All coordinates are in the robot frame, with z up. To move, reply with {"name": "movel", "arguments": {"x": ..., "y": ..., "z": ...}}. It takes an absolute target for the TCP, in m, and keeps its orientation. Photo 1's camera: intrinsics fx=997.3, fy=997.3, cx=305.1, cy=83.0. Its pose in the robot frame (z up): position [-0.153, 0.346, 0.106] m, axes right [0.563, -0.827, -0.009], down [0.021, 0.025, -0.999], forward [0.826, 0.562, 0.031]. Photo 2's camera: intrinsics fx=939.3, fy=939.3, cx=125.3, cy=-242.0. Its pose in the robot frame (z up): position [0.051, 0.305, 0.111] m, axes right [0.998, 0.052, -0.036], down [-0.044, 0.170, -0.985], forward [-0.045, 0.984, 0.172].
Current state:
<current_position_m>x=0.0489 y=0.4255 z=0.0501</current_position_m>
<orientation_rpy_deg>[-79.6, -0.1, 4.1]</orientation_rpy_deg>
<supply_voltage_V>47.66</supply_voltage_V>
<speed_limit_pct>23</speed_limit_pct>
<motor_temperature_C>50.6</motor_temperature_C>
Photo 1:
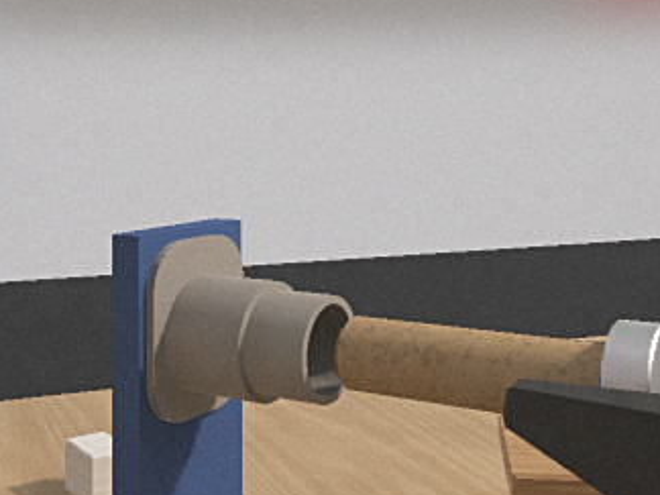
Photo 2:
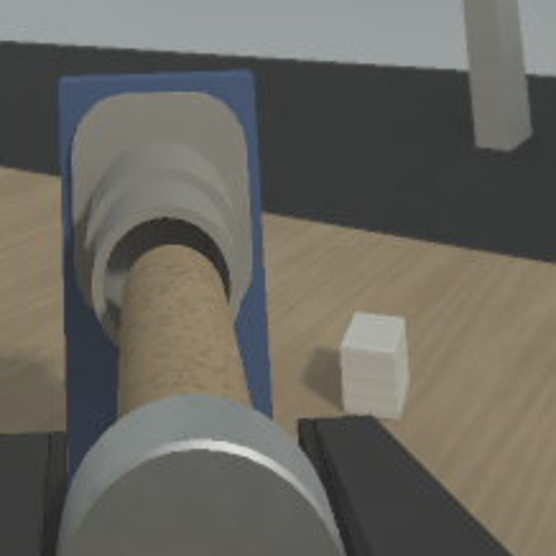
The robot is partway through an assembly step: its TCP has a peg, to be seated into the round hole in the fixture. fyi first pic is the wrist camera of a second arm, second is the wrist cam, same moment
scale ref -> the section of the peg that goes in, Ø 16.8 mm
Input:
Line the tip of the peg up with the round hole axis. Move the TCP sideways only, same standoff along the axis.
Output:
{"name": "movel", "arguments": {"x": 0.0480, "y": 0.4255, "z": 0.0503}}

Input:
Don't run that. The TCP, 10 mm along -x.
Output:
{"name": "movel", "arguments": {"x": 0.0389, "y": 0.4255, "z": 0.0501}}
